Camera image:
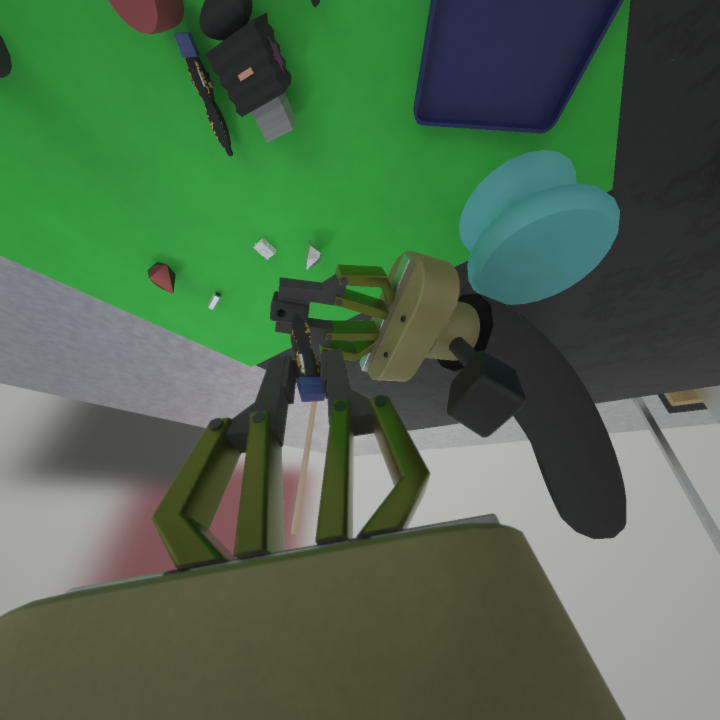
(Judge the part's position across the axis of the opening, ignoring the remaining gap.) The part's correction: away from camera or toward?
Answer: Away from the camera.
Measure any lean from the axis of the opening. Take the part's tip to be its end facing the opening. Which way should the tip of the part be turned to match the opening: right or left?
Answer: Right
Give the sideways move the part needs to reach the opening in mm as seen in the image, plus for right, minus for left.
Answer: -9.1 mm
